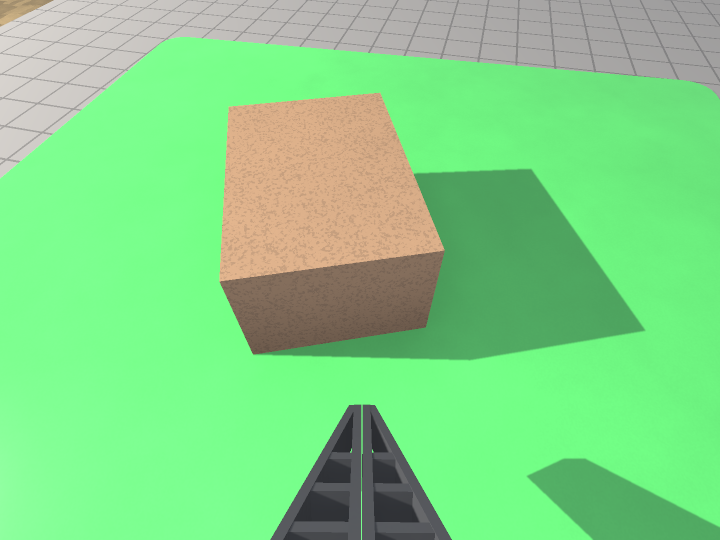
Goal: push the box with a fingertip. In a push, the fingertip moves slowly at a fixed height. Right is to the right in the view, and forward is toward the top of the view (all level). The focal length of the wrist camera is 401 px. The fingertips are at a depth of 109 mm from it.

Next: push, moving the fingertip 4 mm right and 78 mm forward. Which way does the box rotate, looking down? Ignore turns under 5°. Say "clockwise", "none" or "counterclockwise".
counterclockwise
